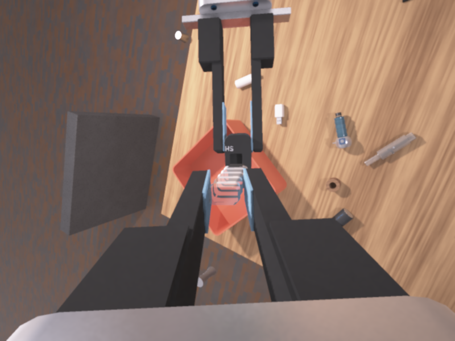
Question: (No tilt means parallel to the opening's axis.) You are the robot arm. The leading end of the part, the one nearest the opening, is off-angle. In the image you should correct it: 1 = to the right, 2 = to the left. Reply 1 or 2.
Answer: 2
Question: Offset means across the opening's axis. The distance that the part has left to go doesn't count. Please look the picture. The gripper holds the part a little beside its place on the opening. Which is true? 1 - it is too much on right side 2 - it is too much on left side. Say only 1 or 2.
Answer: 1
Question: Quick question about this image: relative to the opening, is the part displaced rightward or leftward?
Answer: It's displaced rightward.
